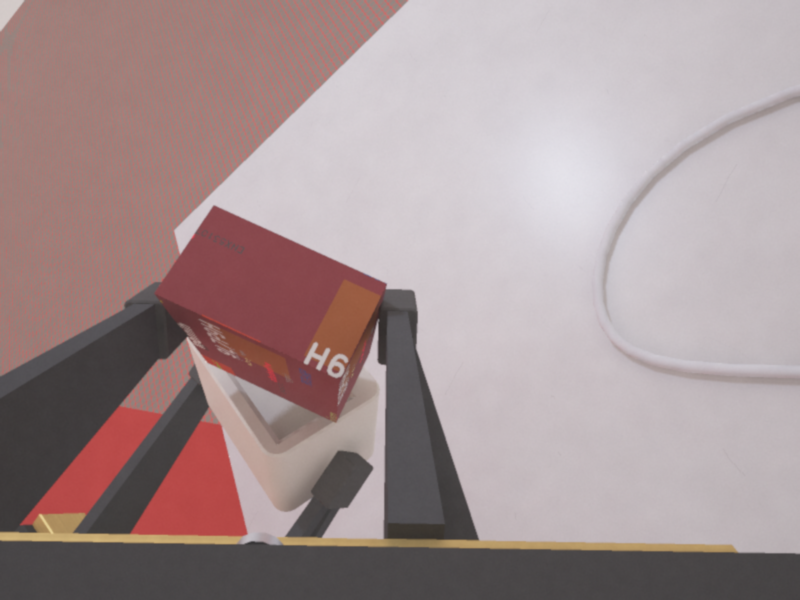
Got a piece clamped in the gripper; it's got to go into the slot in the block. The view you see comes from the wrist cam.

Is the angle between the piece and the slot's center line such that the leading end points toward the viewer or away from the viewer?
Away
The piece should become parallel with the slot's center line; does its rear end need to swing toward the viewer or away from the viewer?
Away
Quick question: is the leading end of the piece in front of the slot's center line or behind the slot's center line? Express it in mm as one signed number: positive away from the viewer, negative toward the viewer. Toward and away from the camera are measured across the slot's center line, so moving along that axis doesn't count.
-3.6
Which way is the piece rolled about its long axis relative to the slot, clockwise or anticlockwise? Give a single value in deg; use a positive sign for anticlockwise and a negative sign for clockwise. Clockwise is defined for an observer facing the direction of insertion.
30
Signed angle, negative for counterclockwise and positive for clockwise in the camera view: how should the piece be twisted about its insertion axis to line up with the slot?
30°
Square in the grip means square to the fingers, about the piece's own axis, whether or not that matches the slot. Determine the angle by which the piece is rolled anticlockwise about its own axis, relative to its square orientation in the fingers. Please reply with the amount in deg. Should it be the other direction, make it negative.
-23
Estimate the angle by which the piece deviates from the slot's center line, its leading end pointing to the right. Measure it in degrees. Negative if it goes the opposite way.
2
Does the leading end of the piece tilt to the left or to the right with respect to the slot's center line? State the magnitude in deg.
Right, 2°
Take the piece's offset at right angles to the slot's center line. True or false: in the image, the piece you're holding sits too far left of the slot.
False
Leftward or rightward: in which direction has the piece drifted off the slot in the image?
Rightward
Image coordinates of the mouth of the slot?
x=277, y=367
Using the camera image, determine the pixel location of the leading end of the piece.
x=290, y=358
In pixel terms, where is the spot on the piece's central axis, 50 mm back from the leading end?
x=278, y=307
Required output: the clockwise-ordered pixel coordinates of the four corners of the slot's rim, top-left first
x=210, y=340, x=276, y=308, x=348, y=395, x=279, y=437
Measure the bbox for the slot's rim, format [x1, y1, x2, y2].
[210, 308, 348, 437]
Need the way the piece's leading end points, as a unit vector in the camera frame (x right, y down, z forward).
[-0.12, 0.36, 0.93]
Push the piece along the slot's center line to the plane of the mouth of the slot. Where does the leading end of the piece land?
x=291, y=373
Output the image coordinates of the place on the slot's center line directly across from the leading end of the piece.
x=275, y=351
